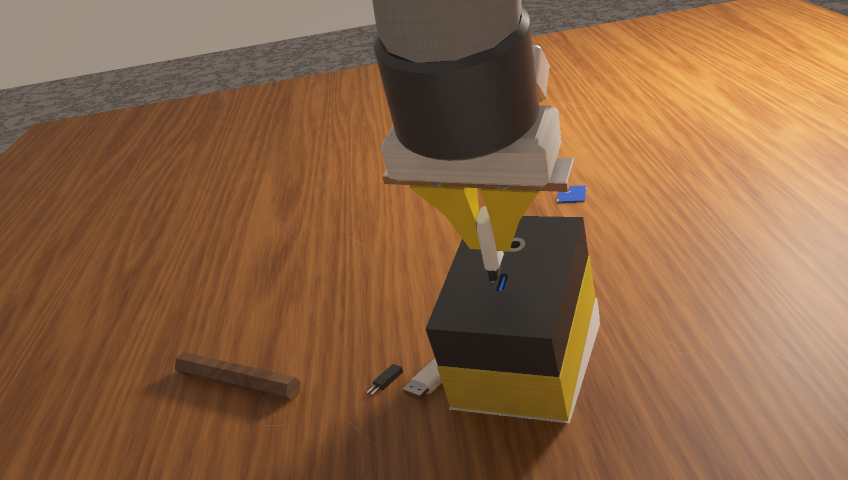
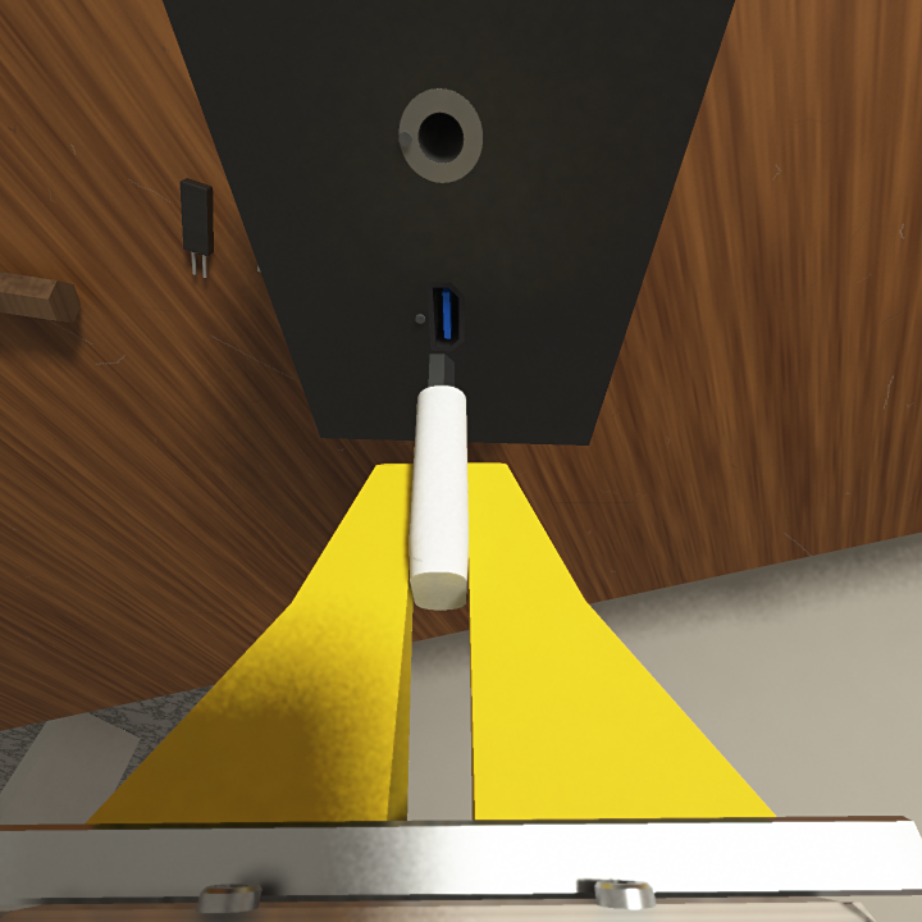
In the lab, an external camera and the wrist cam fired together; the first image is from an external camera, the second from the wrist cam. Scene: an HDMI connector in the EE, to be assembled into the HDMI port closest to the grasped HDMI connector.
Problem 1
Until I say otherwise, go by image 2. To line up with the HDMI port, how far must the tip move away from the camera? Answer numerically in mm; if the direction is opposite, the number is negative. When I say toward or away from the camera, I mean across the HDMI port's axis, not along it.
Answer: -4.9

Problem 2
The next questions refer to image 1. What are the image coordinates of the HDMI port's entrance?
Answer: (502, 282)

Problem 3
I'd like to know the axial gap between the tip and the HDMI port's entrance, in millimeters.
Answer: 12.5 mm

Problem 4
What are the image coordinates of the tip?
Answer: (496, 272)

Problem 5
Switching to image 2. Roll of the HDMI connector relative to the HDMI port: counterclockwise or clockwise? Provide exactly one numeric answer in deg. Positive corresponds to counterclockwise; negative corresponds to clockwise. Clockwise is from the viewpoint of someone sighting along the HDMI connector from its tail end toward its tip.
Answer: 0

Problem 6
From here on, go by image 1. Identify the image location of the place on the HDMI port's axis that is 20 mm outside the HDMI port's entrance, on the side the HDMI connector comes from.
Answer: (496, 256)

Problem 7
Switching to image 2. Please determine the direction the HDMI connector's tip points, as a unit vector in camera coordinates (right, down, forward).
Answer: [-0.01, -0.81, 0.59]

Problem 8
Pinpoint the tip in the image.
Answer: (443, 380)

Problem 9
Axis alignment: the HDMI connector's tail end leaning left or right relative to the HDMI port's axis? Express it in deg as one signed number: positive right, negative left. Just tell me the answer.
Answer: 3

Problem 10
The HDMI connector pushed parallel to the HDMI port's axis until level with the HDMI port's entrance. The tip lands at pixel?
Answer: (446, 338)

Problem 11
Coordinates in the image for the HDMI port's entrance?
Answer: (446, 318)

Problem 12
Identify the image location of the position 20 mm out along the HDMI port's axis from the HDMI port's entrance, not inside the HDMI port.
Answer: (440, 389)

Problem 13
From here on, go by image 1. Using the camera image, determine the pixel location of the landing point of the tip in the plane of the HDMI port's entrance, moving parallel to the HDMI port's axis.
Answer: (500, 288)

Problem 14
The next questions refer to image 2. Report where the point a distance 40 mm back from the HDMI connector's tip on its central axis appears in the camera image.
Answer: (439, 573)

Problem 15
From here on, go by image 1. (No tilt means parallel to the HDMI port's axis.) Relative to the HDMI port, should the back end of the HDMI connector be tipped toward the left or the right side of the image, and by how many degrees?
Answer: Toward the left side, 2 degrees

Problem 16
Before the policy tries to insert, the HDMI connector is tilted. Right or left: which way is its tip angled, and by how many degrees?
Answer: Left, 2 degrees
